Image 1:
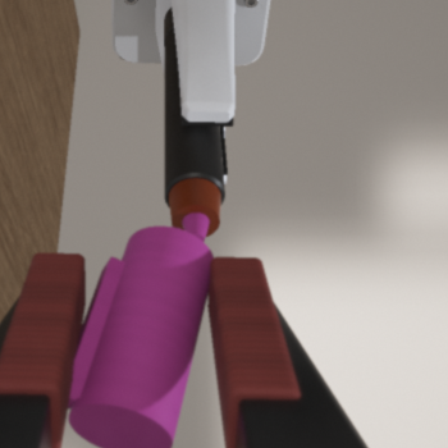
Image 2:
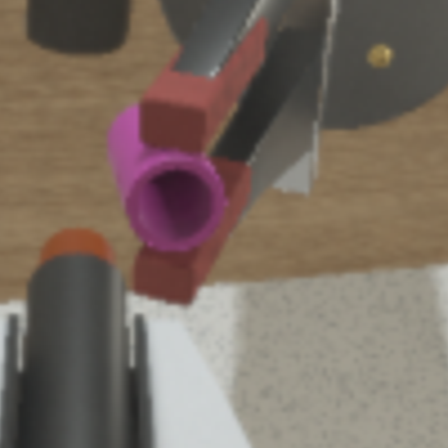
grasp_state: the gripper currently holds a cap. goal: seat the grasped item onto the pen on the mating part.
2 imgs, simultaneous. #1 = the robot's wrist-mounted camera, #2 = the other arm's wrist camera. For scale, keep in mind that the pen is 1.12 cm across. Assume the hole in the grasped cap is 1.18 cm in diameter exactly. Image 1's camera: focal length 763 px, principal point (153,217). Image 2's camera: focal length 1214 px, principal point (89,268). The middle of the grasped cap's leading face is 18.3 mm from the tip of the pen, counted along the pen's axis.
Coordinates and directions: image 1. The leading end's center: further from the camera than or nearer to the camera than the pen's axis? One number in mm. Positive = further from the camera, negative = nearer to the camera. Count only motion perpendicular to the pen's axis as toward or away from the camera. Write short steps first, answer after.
Image 1: leading end at (170,255), pen at (196,239)
Image 2: leading end at (175,205), pen at (77,238)
Let g be the gap along the axis, d the offset away from image 1's camera, and s the offset to the right in image 1
s ≈ -4.9 mm
In image 1 it looks 2.4 mm out along the axis: 0.72 g + 0.69 d + 0.01 s = 2.4
In image 2 it looks 15.2 mm across the axis (right is positive): -1.0 d + 0.07 s = 15.2
Solving: g = 18.3 mm, d = -15.5 mm
Answer: -15.5

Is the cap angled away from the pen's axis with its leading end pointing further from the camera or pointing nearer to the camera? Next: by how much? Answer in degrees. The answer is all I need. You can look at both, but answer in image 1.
Nearer, 3°

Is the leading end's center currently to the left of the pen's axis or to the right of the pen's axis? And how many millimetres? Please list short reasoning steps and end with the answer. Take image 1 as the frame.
Leading end at (170,255), pen at (196,239)
Gap along the axis ≈ 18.3 mm
Pushed straight on, it lands at (170,183)
Its miss has a component of 24.8 px to the left
Scale that way ≈ 5.11 px/mm
Offset = 24.8 / 5.11 = 4.9 mm
Answer: Left, 4.9 mm

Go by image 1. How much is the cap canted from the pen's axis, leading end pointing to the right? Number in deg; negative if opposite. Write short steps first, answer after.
Leading end at (170,255)
30 mm back along its center line: (126,411)
If it were straight, that would be at (171,409)
The difference has a component of 46.2 px to the left
At about 6.89 px/mm, that's 46.2 / 6.89 = 6.7 mm
Its rear end leans asin(6.7 / 30) = 13° that way, so its leading end points to the right
Answer: 13
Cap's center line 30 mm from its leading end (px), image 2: (151,150)
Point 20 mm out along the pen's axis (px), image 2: (77,166)
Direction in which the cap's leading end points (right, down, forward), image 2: [0.08, 0.38, -0.92]
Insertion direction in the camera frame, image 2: [0.00, 0.57, -0.82]
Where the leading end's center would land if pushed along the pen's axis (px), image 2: (184,273)
